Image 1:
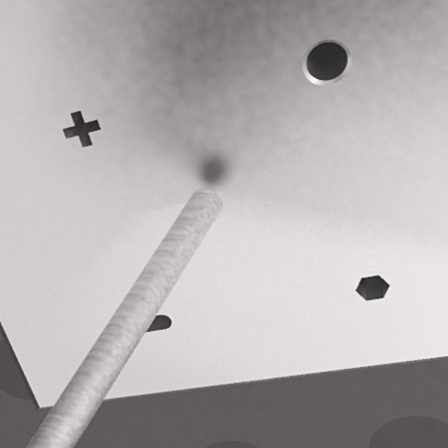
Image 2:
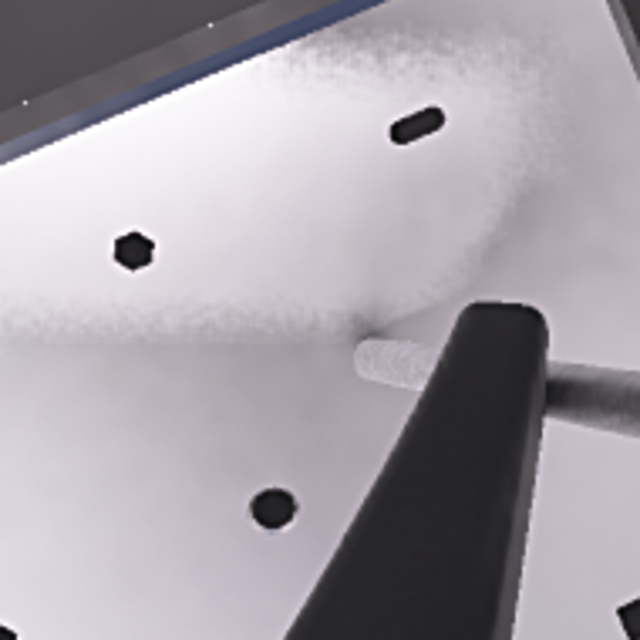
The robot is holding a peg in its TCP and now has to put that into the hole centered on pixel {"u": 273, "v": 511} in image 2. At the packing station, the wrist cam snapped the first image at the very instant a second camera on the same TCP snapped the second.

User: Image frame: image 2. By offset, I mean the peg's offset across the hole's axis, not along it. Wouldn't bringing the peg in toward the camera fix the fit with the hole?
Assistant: No
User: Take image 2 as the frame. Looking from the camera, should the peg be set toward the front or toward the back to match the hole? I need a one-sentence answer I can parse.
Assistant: It should be set toward the back.
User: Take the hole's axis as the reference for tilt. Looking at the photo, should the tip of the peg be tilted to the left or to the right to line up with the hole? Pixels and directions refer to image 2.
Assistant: To the right.
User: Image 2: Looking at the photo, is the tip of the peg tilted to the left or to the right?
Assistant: To the left.
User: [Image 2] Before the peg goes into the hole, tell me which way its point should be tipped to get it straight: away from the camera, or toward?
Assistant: Toward
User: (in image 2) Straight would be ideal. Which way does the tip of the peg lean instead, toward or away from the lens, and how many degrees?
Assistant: Away from the lens, 15°
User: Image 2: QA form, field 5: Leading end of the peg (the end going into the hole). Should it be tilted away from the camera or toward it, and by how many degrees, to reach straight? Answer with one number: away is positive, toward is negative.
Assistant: -15°
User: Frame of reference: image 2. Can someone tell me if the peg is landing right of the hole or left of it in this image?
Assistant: It's landing right of it.
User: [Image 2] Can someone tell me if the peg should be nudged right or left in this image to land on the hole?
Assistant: It should be nudged left.
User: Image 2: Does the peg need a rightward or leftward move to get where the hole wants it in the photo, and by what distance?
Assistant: Leftward, 10.2 mm
